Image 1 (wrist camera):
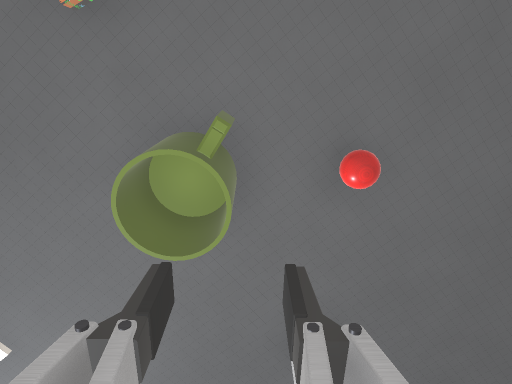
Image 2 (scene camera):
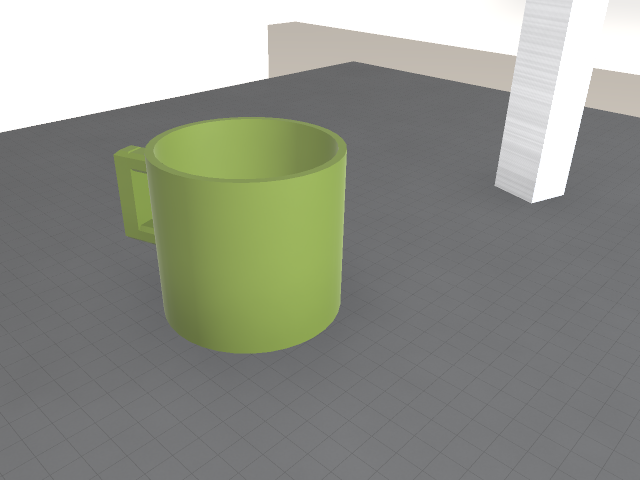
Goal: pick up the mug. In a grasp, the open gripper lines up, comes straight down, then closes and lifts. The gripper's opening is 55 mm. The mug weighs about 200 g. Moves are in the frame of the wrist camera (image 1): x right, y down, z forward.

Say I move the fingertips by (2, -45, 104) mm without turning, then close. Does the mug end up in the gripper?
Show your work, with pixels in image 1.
Open fingertips: (209, 192) and (275, 193)
Their height above the table: 31 mm
Way in: clear.
The fingers overlap it by 45 mm from their tips.
Width at the pads: 5 mm
Once gripped, the pads press on it about 5° from head-on.
Weight: about 200 g
Center of mass: (188, 182), 37 mm horizontally from the middle of where it's gripped
The pads can hold that.
Answer: Yes.

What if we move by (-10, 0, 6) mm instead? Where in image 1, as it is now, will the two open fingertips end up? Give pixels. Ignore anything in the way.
(156, 279) and (262, 280)
